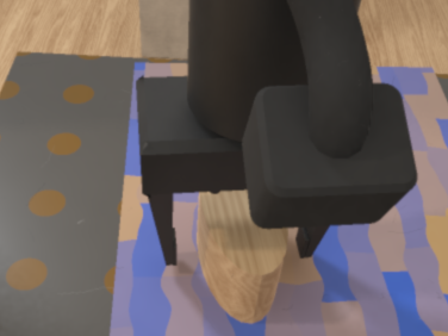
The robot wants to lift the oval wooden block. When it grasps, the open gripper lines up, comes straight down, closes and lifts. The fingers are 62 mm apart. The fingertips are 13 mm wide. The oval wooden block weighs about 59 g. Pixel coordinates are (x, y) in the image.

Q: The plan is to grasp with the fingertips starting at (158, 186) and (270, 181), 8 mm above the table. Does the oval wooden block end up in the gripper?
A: No
